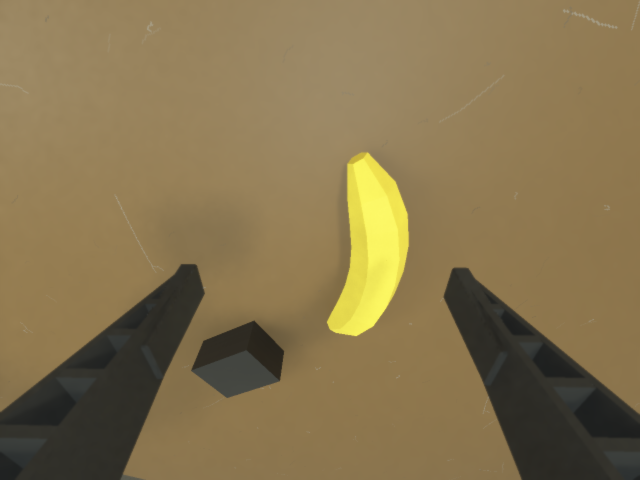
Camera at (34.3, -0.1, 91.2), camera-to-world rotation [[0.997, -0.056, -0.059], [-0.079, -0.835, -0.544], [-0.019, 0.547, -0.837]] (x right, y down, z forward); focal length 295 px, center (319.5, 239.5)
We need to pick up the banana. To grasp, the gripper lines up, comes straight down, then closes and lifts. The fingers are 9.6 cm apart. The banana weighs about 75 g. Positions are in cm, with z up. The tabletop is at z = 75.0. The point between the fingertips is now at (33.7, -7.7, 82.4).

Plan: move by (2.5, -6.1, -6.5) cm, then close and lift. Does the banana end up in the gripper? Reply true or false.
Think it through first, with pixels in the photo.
Open fingertips: (297, 282) and (438, 284)
Their height above the table: 0.9 cm
Way in: clear.
The fingers overlap it by 2.1 cm from their tips.
Width at the pads: 3.7 cm
Once gripped, the pads press on it about 10° from head-on.
Weight: about 75 g
Center of mass: (369, 267), 1.8 cm horizontally from the middle of where it's gripped
The pads can hold that.
Answer: true

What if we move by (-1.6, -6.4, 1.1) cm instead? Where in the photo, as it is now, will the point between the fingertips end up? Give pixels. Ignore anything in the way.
(299, 398)

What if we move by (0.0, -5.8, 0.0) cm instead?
(332, 368)
